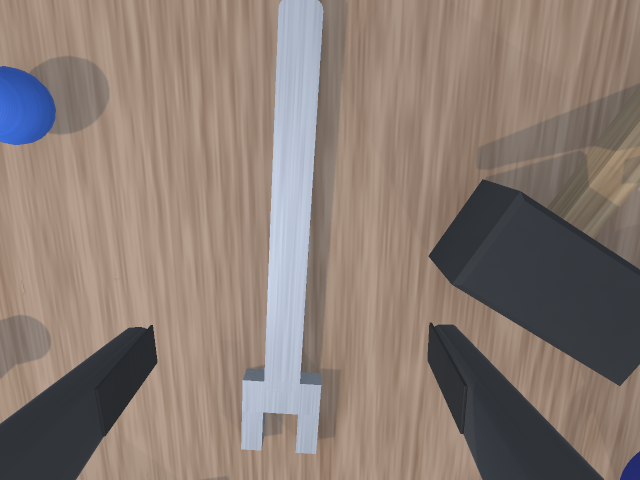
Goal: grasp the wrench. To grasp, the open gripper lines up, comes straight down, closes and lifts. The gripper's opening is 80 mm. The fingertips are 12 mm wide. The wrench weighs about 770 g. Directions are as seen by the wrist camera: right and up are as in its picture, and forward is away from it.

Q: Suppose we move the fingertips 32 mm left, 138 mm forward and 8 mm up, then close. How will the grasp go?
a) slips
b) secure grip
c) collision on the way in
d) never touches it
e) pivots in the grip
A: b

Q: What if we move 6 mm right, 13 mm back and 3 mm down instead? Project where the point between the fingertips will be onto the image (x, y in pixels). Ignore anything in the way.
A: (310, 364)

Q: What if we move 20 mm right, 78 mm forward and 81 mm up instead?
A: (343, 133)

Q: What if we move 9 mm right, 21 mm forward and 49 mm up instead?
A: (323, 184)

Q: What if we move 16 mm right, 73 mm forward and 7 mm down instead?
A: (337, 320)

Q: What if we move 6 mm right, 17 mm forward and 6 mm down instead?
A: (314, 347)

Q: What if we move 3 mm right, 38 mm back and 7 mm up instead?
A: (291, 354)

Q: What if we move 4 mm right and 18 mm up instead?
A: (304, 280)

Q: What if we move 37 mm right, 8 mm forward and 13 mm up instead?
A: (413, 294)
